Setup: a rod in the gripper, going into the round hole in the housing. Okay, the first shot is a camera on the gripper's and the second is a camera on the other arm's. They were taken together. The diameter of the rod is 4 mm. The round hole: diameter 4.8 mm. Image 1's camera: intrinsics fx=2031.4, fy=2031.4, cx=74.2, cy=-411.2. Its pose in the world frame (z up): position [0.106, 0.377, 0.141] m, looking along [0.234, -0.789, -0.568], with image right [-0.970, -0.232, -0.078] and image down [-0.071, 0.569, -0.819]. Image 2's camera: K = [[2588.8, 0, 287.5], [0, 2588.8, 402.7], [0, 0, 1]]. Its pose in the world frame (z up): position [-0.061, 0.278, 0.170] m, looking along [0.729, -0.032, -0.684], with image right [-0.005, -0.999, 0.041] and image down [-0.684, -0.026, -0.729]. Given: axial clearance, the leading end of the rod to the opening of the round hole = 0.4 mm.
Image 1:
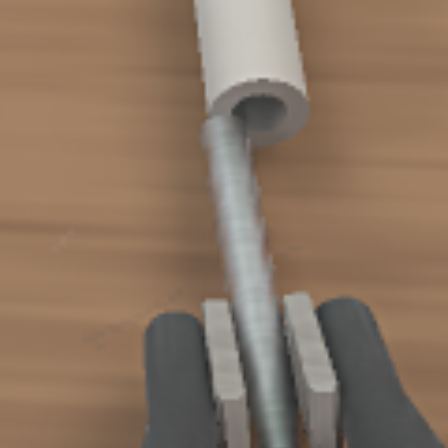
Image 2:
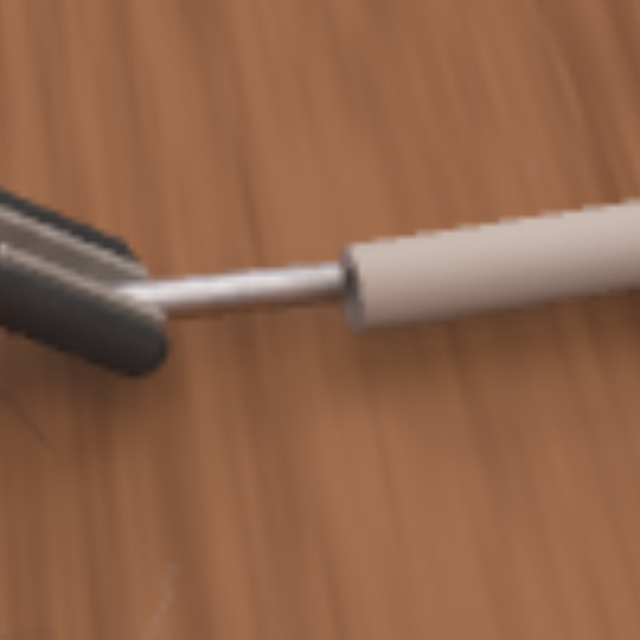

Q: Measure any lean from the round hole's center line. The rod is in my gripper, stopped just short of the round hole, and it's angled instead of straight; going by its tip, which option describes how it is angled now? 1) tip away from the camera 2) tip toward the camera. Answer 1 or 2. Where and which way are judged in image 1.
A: 1
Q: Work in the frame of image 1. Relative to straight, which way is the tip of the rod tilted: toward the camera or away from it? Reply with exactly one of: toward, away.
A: away
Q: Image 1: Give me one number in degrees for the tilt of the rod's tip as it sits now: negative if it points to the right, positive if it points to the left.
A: +2°
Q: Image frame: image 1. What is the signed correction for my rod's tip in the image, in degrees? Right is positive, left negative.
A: 2°
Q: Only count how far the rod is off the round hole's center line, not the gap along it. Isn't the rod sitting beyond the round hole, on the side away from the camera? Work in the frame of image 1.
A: Yes
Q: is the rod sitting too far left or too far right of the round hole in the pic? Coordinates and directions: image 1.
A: too far left
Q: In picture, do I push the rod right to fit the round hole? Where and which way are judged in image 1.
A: Yes
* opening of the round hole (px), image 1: (259,113)
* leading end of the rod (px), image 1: (223,132)
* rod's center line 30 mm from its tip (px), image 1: (276,434)
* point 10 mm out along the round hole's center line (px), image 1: (273,211)
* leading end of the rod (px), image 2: (336,282)
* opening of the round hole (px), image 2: (350,290)
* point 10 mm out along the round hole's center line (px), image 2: (250,305)
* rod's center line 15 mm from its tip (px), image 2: (189,297)
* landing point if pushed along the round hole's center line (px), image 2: (340,282)
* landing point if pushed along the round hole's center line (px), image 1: (223,129)
